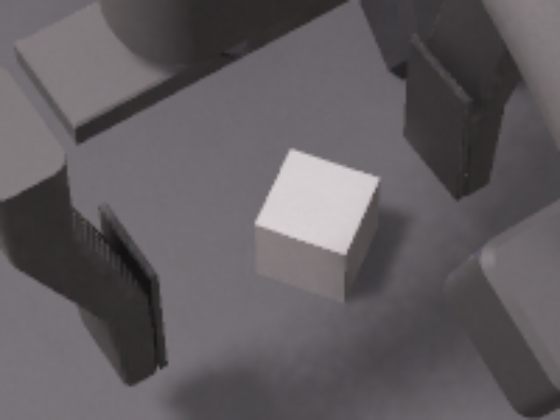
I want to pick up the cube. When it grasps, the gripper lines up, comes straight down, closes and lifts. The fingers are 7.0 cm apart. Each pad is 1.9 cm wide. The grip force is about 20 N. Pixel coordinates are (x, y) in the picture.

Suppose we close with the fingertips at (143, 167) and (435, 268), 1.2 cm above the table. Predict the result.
It's held firmly, and lifts cleanly.
